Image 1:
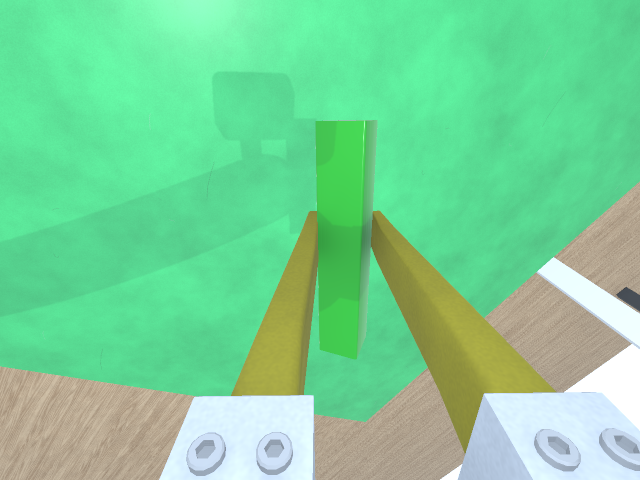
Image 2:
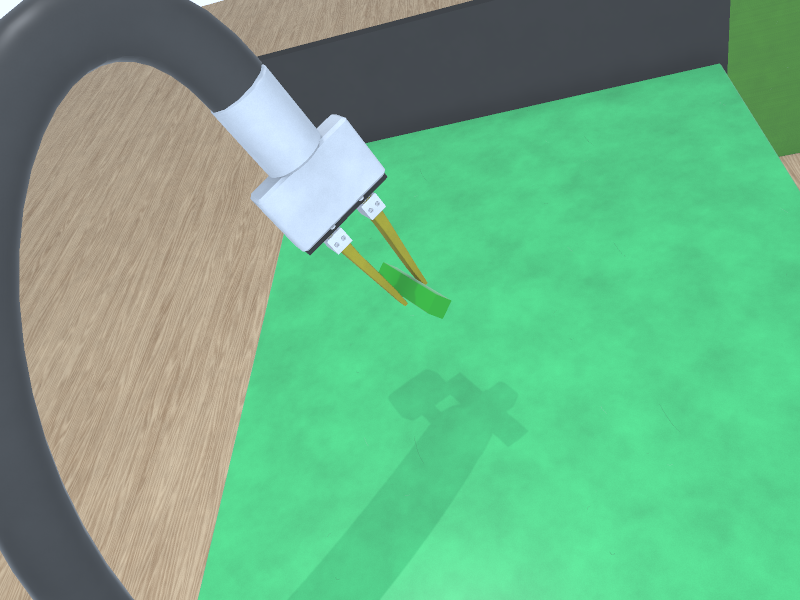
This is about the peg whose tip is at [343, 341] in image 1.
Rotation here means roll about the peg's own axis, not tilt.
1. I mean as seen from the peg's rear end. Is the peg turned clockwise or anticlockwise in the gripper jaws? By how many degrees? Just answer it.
23° clockwise
